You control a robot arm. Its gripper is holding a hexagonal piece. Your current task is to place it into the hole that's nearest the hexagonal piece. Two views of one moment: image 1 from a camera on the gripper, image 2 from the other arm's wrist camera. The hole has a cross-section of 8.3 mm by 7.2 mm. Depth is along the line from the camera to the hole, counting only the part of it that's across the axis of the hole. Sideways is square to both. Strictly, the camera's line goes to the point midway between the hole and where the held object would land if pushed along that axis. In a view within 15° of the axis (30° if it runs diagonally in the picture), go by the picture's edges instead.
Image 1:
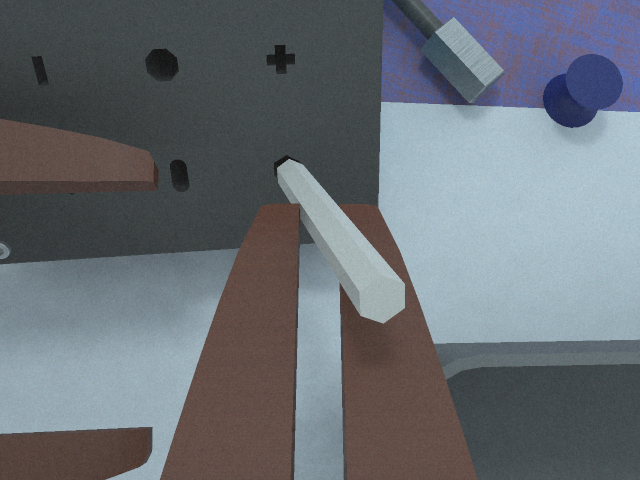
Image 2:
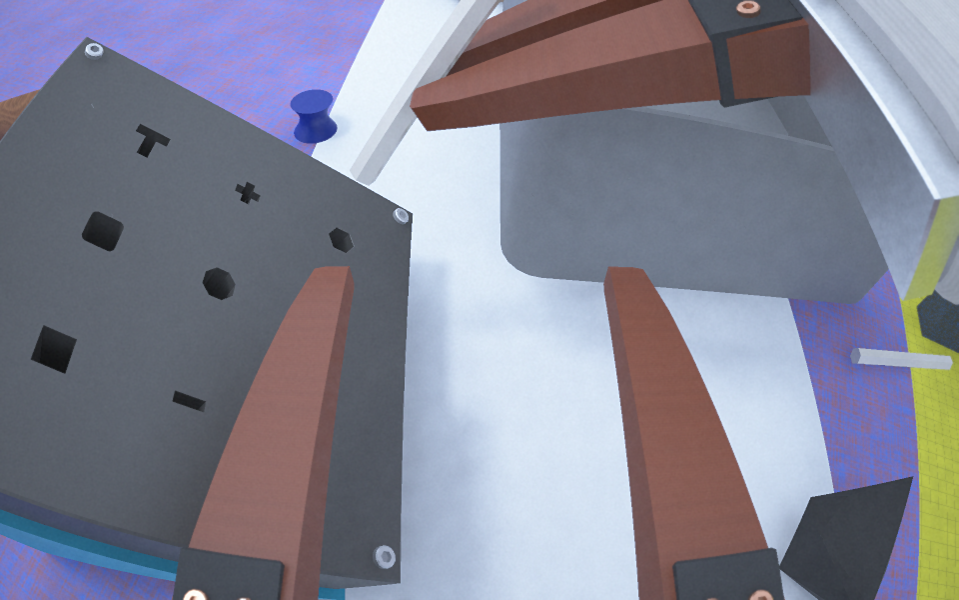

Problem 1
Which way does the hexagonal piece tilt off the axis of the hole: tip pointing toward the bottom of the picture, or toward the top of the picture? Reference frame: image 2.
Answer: down

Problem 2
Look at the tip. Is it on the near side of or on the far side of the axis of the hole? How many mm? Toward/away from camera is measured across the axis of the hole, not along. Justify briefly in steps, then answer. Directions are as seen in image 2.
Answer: Image 2: tip at (362, 175), hole at (341, 240)
Image 1: tip at (290, 173), hole at (287, 169)
Let g be the gap along the axis, d the offset away from image 2's camera, and s the offset downward in image 2
s ≈ -8.0 mm
In image 2 it looks 14.5 mm out along the axis: 0.73 g + 0.68 d + 0.02 s = 14.5
In image 1 it looks 0.7 mm across the axis (right is positive): 0.89 d - 0.45 s = 0.7
Solving: g = 23.1 mm, d = -3.3 mm
Answer: near side, 3.3 mm

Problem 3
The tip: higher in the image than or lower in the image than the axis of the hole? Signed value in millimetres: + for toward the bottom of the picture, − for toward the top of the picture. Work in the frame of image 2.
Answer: -8.0
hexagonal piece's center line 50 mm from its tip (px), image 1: (350, 255)
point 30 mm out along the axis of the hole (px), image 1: (292, 220)
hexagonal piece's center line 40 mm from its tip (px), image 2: (450, 42)
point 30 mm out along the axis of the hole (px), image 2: (406, 177)
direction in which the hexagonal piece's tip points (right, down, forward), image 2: [-0.56, 0.61, 0.56]
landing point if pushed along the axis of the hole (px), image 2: (315, 225)
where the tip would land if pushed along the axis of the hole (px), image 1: (287, 139)
